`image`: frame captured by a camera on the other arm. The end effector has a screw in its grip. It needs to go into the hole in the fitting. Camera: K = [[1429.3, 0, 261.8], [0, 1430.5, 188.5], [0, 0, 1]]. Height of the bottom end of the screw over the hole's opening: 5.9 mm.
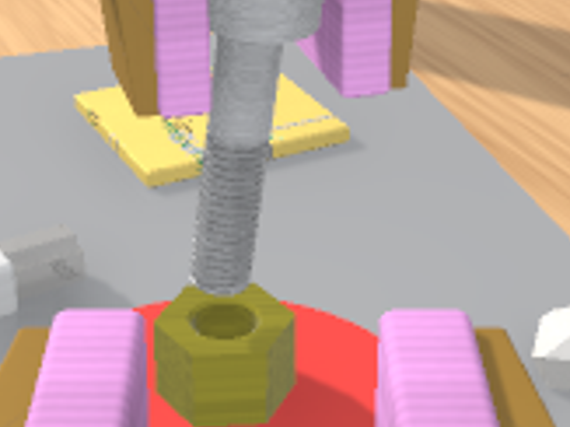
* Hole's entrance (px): (224, 317)
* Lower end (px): (219, 279)
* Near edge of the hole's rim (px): (225, 336)
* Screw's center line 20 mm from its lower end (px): (237, 141)
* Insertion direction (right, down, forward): [0.00, 0.88, 0.48]
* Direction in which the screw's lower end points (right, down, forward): [-0.12, 0.86, 0.49]
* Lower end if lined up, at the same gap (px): (224, 279)

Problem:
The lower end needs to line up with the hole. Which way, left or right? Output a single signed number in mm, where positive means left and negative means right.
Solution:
-0.6

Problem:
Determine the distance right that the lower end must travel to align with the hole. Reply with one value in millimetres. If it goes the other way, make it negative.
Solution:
0.6

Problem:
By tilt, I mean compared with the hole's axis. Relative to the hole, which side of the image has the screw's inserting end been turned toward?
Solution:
Left

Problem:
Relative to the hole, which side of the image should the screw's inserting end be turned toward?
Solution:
Right
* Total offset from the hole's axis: 0.6 mm
